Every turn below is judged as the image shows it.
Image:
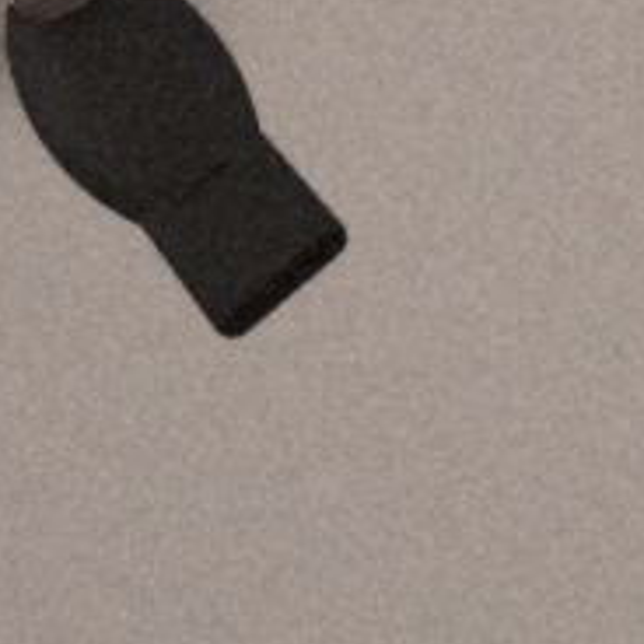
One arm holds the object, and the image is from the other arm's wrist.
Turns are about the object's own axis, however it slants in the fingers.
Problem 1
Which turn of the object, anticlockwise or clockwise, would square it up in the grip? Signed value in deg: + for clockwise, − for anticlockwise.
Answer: 13
